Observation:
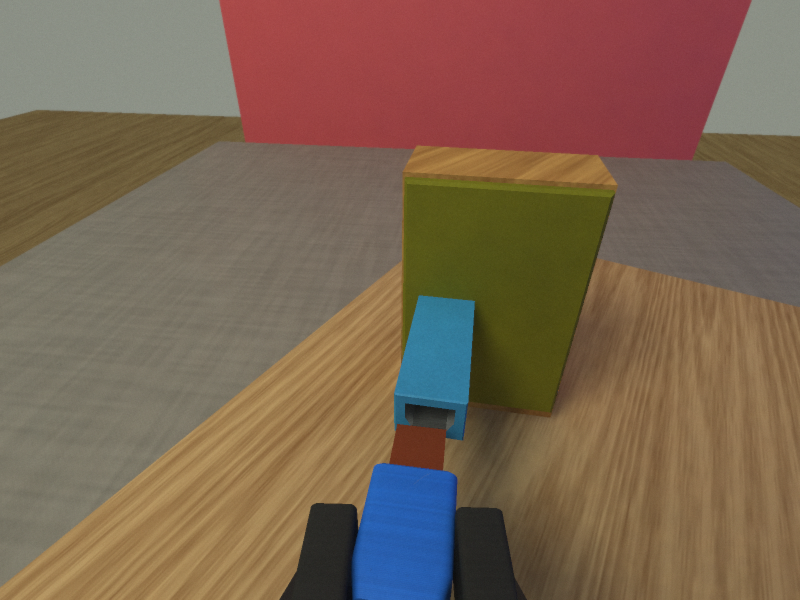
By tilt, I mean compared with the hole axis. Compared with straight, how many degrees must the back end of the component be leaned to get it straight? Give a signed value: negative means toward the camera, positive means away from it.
+3°
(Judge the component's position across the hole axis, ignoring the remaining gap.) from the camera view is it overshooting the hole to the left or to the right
to the left
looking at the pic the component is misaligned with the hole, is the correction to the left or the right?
to the right
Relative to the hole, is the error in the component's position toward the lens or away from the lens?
Away from the lens
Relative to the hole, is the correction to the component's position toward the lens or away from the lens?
Toward the lens
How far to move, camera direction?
5 mm toward the camera.
